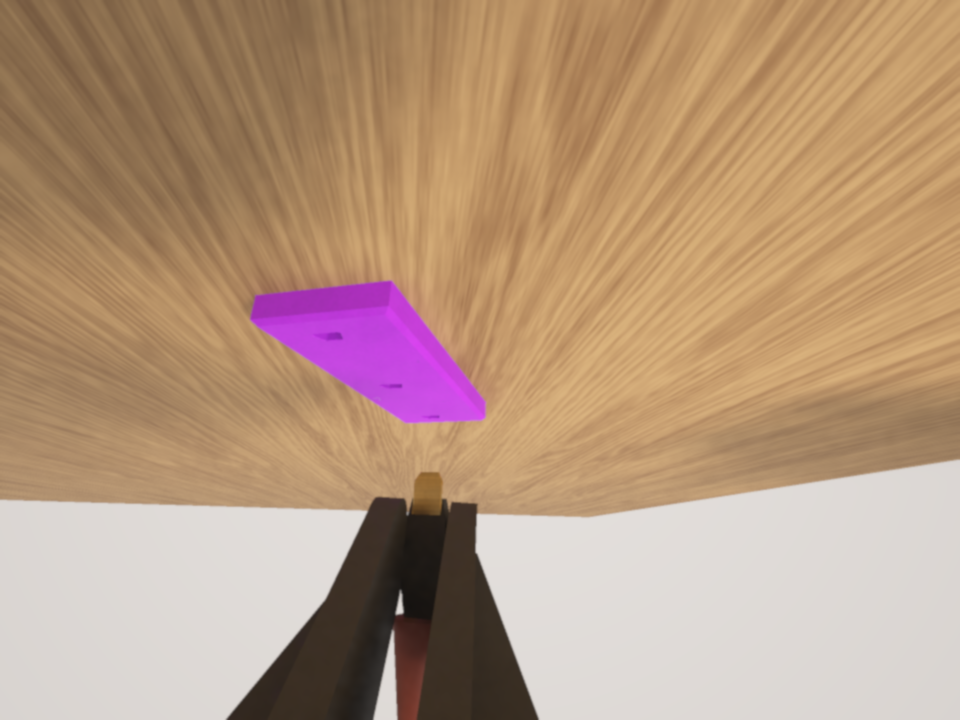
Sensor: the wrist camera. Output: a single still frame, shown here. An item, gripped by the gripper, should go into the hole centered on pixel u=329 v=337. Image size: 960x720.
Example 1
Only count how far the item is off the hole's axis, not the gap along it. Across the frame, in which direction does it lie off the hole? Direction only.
right
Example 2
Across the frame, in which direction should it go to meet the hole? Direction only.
left
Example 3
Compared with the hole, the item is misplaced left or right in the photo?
Right
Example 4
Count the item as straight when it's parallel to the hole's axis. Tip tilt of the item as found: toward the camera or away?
As found, the tip is tilted 4° toward the camera.
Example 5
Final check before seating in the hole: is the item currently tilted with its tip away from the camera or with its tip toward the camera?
It is tilted with its tip 4° toward the camera.
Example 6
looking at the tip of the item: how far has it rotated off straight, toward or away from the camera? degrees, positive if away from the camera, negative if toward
-4°
